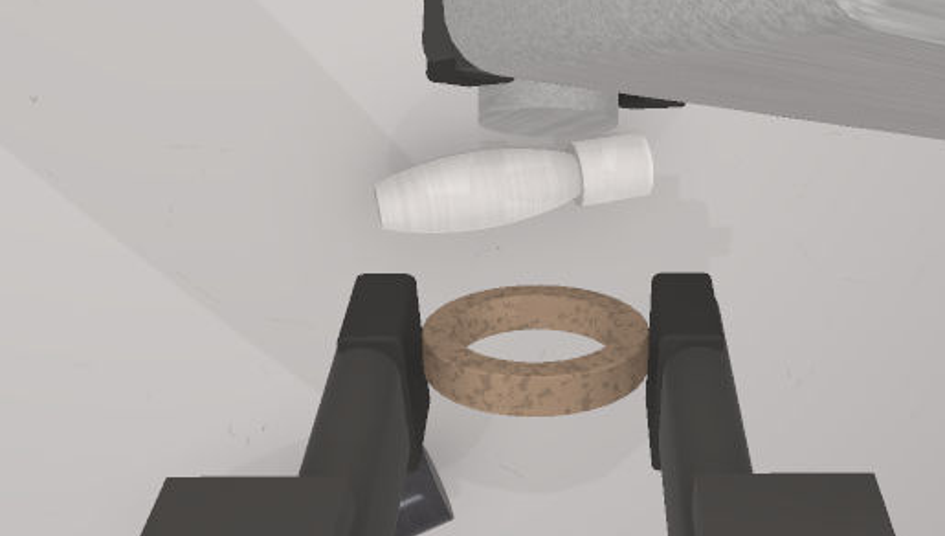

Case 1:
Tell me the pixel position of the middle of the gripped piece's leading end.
(536, 326)
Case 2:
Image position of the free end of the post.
(548, 123)
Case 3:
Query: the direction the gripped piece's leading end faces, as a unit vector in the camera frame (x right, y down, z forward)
[0.01, -0.90, -0.44]
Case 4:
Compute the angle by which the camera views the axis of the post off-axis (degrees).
78 degrees
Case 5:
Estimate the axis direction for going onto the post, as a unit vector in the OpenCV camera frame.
[0.00, -1.00, -0.03]
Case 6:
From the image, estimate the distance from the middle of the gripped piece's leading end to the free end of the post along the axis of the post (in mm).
33.5 mm
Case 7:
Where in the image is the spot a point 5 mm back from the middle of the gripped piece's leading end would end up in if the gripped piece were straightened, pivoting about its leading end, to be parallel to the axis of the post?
(536, 359)
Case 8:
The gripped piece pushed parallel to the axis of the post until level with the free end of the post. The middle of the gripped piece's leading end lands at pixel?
(536, 97)
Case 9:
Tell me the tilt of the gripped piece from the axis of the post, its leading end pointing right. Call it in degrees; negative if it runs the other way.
0
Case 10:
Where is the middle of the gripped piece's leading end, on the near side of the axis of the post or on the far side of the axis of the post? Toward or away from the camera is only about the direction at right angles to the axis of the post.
near side
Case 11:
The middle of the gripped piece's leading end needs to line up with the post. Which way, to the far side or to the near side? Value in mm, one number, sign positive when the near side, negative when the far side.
-17.7
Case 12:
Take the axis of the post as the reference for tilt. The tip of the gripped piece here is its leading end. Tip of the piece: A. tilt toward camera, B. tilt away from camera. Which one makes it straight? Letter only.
B
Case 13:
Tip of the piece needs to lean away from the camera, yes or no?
Yes
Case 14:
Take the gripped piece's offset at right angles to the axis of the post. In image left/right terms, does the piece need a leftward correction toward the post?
No
